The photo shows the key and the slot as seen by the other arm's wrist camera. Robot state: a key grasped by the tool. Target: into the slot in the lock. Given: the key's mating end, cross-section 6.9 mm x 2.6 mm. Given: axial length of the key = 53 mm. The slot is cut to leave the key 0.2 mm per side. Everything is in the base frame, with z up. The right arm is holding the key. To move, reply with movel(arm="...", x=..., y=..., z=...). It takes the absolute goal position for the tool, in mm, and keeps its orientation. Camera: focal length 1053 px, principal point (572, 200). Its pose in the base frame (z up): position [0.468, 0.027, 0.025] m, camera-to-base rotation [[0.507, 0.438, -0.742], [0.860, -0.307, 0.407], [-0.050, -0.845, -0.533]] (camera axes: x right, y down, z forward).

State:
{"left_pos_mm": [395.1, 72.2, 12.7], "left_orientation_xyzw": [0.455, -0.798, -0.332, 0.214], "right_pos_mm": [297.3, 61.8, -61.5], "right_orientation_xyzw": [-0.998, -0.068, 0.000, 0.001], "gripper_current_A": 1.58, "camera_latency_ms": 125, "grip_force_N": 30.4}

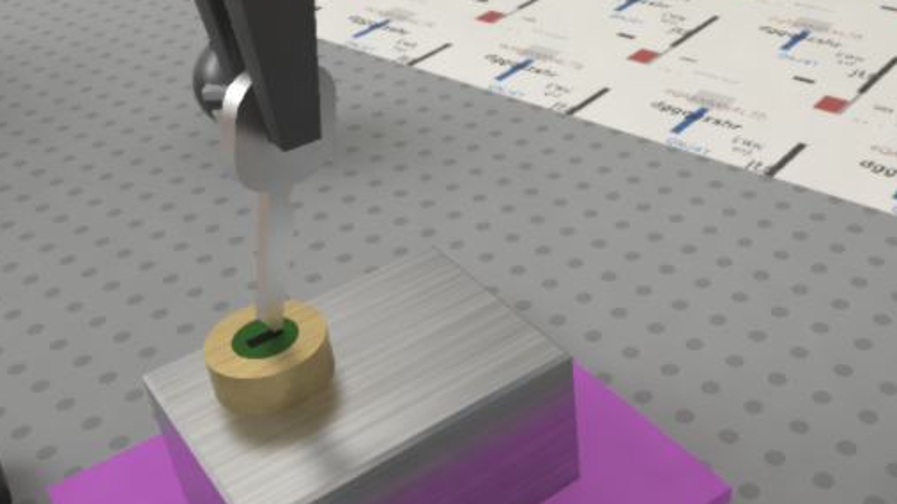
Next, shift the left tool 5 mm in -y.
movel(arm="left", x=395.1, y=67.2, z=12.7)
